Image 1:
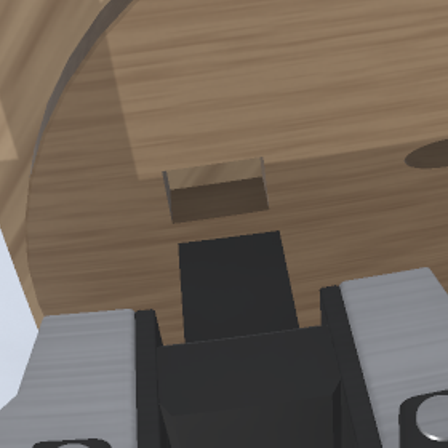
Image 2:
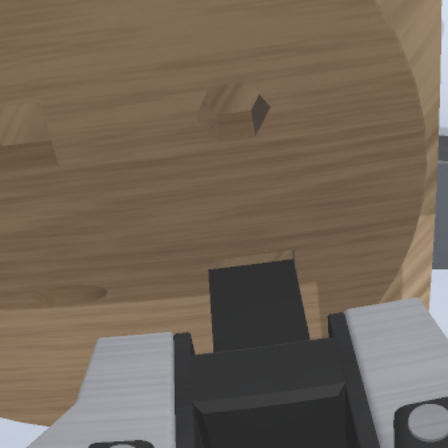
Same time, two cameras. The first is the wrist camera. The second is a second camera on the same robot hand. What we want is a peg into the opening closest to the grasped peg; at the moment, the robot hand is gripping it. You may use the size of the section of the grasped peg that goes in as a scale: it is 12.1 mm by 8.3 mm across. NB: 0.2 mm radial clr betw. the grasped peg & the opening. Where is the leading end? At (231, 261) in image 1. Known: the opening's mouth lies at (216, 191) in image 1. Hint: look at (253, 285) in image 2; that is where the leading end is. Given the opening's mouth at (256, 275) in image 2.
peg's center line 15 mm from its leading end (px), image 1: (245, 355)
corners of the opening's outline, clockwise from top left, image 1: (161, 171), (263, 156), (269, 209), (172, 223)
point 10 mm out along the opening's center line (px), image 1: (224, 245)
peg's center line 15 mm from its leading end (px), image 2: (264, 364)
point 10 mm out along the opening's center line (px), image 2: (262, 321)
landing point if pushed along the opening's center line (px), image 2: (249, 251)
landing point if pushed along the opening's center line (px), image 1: (226, 222)
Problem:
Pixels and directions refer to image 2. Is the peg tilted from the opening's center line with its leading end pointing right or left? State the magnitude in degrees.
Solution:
1° left
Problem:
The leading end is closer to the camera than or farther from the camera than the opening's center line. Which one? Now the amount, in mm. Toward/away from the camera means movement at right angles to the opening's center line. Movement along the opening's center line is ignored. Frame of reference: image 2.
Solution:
5.3 mm closer
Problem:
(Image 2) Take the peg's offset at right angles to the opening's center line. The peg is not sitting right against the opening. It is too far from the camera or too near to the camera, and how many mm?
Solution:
Too near to the camera, by 5.3 mm.
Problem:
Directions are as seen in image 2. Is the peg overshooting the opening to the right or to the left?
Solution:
left
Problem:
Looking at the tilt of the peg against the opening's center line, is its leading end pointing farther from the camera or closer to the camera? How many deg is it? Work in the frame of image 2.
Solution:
1° farther
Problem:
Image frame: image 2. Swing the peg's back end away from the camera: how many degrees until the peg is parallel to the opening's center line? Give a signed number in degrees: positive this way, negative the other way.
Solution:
1
